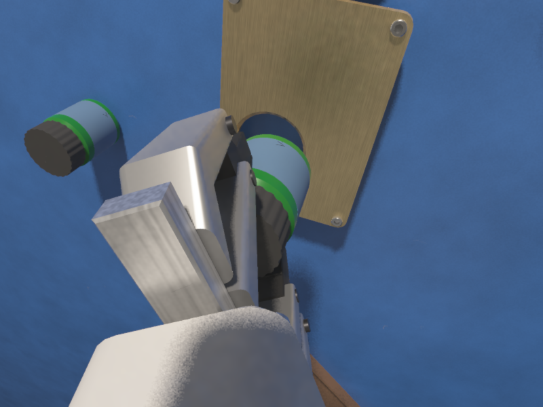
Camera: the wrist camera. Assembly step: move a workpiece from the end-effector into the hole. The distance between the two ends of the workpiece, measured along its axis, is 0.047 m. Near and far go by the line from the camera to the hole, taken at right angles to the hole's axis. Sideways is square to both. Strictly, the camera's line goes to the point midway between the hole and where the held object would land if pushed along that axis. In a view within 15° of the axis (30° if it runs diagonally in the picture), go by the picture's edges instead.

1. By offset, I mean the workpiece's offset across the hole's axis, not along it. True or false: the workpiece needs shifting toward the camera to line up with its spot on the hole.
False
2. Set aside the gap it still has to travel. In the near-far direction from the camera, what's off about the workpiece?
It's too near the camera.
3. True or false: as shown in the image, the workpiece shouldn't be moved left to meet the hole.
False
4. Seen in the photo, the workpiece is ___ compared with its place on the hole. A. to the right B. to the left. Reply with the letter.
A
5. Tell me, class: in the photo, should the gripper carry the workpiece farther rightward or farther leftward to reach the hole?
It should carry it farther leftward.
